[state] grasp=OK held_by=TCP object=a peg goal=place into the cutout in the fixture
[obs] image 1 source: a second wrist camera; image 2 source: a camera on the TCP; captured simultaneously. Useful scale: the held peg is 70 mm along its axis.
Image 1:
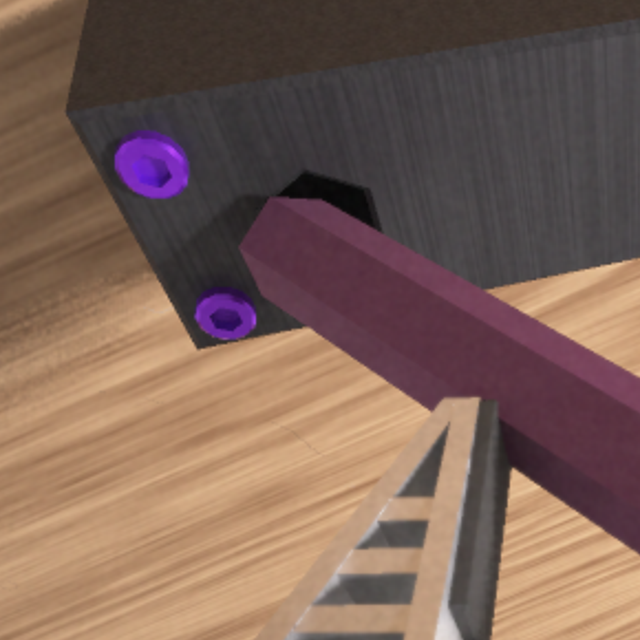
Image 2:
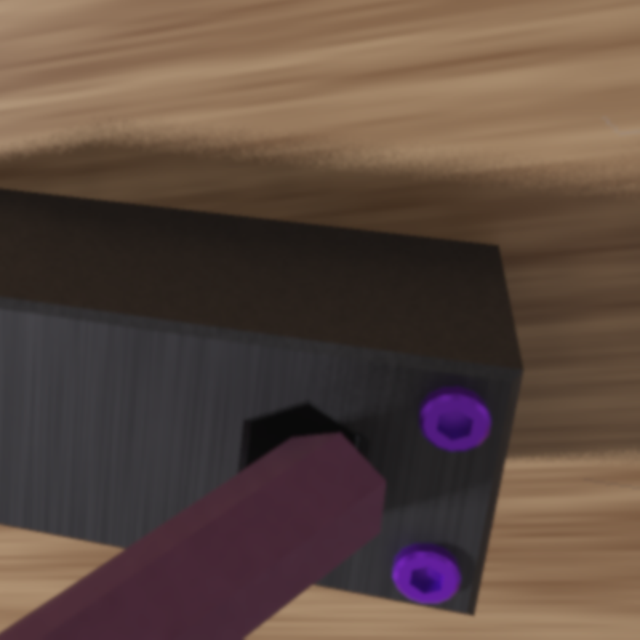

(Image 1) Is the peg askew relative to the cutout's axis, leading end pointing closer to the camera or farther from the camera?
Farther
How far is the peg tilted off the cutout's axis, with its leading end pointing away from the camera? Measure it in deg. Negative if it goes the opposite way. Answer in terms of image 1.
10
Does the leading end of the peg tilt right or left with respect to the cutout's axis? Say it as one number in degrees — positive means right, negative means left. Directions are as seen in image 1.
-30
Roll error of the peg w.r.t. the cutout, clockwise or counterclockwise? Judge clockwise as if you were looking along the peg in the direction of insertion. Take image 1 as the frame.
Counterclockwise
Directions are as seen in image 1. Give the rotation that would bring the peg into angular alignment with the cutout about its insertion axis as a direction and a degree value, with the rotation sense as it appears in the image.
clockwise 2 deg
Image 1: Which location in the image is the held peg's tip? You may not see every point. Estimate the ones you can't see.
[290, 246]
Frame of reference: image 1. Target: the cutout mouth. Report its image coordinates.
[322, 228]
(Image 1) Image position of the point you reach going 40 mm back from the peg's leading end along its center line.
[549, 408]
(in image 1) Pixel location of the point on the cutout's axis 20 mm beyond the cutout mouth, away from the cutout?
[338, 343]
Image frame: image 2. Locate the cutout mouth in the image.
[301, 459]
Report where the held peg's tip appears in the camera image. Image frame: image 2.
[337, 482]
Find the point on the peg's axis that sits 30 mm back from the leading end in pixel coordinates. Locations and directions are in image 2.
[142, 623]
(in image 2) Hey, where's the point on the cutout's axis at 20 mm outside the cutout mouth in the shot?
[291, 577]
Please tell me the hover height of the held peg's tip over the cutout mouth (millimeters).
2.8 mm
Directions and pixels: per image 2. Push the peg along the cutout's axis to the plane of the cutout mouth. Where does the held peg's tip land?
[338, 467]
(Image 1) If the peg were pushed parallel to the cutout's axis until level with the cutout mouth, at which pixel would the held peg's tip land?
[289, 232]
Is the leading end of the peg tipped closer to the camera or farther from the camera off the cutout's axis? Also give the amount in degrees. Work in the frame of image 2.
Closer, 1 degree
